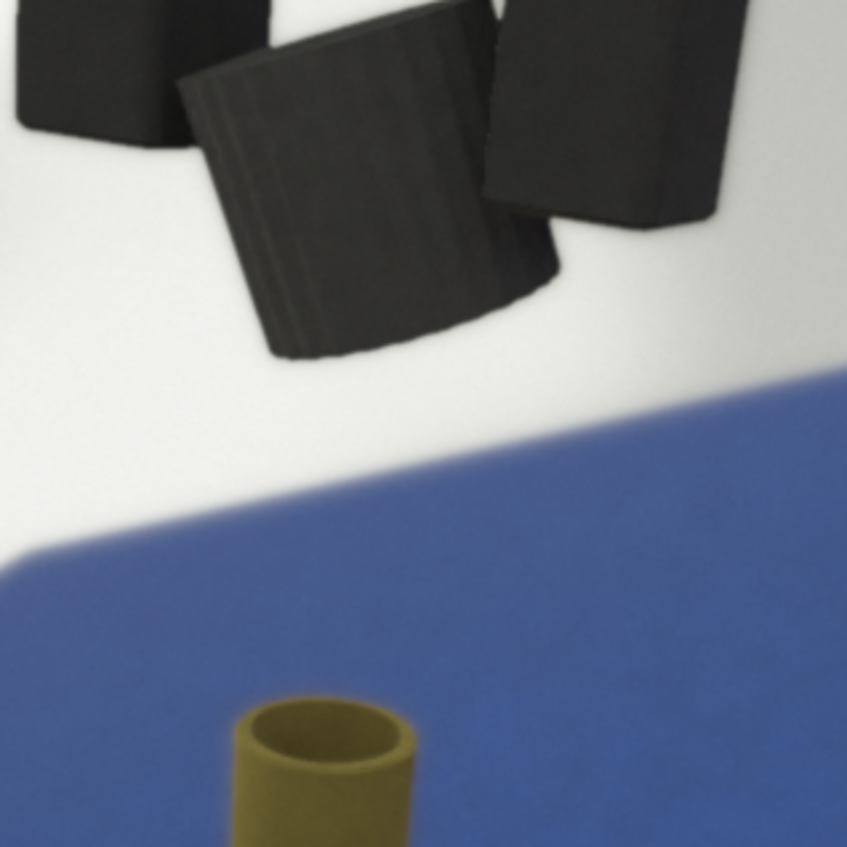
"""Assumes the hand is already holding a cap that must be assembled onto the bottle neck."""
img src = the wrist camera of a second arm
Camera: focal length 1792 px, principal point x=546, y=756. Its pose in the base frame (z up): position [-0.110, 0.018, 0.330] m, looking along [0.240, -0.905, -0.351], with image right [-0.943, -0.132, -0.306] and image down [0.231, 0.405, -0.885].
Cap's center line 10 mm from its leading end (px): x=358, y=116
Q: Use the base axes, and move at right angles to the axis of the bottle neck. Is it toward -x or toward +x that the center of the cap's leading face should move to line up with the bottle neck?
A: +x
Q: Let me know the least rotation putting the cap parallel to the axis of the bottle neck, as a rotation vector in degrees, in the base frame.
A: [4, -21, 2]
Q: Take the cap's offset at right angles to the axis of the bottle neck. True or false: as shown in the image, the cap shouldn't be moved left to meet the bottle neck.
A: False
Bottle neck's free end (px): x=326, y=730
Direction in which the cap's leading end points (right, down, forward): [0.26, 0.87, 0.43]
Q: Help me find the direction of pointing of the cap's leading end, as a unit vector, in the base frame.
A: [0.06, -0.07, -1.00]
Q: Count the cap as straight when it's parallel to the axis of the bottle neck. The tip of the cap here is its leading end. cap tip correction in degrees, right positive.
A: -21
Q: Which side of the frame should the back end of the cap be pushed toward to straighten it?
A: Right
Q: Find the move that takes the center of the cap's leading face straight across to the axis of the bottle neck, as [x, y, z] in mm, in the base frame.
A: [3.4, -1.1, 1.5]
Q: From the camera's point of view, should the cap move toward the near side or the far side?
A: Toward the far side.
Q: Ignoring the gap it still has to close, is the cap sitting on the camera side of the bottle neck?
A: Yes
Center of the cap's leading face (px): x=415, y=308
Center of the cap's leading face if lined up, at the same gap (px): x=352, y=296
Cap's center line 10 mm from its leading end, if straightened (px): x=429, y=110
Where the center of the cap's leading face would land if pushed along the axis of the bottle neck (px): x=383, y=747
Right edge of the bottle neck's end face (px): x=418, y=736
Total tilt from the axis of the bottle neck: 21°
